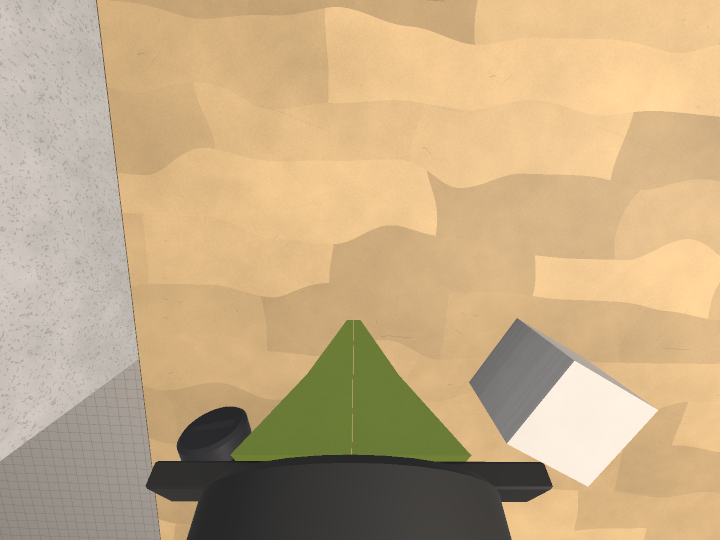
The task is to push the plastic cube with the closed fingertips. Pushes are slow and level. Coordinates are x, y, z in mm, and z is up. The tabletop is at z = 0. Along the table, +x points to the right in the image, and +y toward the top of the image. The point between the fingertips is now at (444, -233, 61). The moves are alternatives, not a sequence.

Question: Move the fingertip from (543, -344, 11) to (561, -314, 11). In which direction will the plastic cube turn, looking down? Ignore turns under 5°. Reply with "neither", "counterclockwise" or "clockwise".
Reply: counterclockwise

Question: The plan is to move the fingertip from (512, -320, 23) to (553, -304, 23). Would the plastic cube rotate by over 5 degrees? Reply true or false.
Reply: true

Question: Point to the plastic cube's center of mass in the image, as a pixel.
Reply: (549, 394)

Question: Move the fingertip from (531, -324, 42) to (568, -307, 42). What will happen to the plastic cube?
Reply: It slides, and turns counterclockwise by about 35° (seen from above).

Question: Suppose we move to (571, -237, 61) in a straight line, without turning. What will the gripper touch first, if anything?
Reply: Nothing

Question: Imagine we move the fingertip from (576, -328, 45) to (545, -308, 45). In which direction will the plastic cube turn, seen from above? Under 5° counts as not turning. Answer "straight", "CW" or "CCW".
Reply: CW
